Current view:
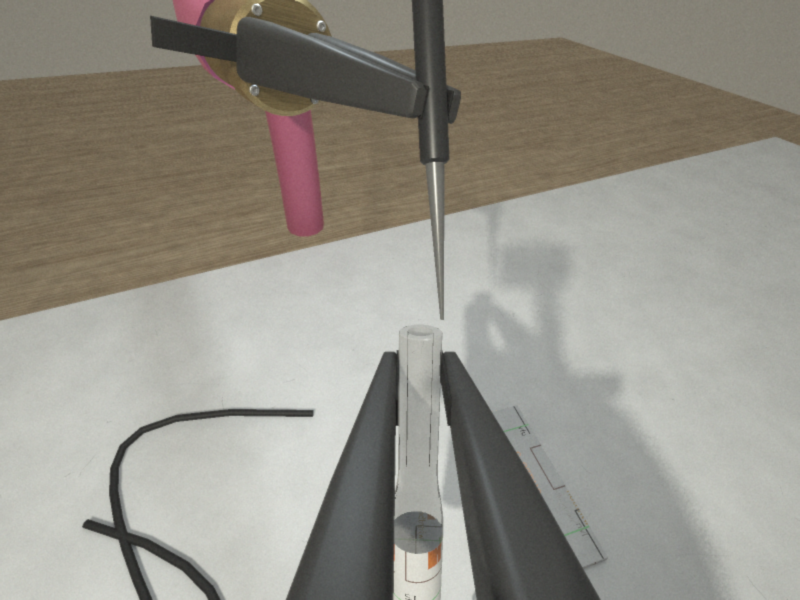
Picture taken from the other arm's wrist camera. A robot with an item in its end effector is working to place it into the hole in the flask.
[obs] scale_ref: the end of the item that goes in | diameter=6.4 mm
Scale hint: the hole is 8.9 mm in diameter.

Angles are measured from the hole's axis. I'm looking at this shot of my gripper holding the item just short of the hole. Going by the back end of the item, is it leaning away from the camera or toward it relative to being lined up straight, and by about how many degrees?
Away from the camera, 8°

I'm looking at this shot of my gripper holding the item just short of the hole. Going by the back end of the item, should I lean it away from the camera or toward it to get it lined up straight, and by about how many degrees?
Toward the camera, 8°

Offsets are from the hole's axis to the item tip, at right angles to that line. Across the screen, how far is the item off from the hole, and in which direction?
7 mm to the right

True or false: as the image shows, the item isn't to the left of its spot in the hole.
True

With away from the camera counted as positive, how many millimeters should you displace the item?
-6 mm

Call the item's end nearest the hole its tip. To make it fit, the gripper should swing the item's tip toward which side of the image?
Left

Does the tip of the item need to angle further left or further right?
Further left

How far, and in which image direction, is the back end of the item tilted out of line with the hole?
4° to the left
